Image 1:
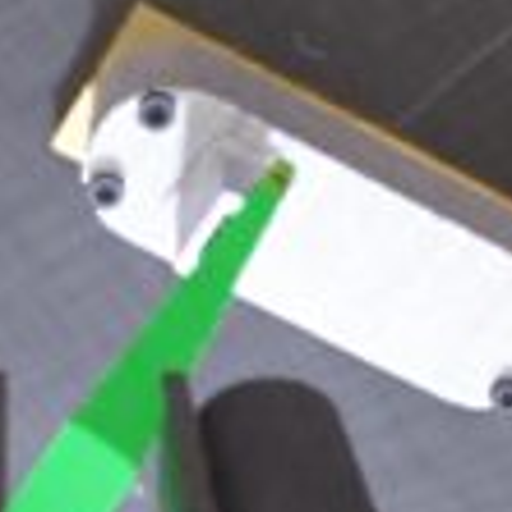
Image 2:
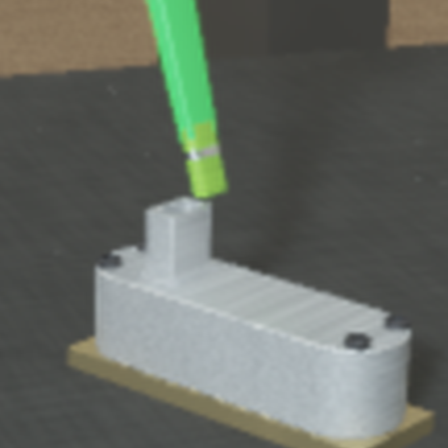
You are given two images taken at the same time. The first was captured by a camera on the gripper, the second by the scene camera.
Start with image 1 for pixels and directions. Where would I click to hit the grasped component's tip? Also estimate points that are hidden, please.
(272, 188)
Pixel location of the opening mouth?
(225, 243)
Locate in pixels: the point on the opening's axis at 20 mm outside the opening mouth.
(235, 326)
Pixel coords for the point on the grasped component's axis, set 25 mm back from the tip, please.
(232, 248)
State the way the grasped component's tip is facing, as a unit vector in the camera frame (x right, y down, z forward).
[0.35, -0.28, 0.90]
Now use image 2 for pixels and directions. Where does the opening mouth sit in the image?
(179, 207)
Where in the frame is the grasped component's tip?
(211, 193)
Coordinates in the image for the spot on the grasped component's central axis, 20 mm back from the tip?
(192, 106)
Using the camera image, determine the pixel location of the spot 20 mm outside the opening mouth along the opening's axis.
(181, 120)
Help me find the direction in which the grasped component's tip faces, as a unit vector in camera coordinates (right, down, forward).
[0.20, 0.96, 0.18]
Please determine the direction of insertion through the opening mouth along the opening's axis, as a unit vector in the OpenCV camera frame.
[-0.02, 0.91, 0.41]
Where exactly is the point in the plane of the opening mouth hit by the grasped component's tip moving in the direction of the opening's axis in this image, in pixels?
(211, 197)
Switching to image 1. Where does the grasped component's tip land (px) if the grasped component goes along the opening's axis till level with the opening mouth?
(271, 185)
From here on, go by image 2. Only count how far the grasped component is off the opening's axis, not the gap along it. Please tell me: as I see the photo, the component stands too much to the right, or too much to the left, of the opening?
Too much to the right
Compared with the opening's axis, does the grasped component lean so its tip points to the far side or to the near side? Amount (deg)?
near side, 13°
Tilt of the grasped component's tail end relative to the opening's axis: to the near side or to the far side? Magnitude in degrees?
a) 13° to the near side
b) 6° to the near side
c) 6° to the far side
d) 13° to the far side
d
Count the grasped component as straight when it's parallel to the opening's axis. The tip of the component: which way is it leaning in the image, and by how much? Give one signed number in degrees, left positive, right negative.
-13°
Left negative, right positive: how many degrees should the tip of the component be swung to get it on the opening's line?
-13°
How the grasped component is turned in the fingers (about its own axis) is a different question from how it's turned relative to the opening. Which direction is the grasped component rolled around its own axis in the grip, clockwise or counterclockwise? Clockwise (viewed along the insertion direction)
clockwise
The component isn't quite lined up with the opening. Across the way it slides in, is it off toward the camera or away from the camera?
away
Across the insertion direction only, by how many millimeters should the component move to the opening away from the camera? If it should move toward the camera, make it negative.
-7.5 mm
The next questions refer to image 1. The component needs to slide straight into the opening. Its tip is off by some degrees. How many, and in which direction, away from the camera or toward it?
13 degrees, away from the camera.
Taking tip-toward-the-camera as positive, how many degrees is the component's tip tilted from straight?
-13 degrees
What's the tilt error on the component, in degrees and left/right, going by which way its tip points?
13° right
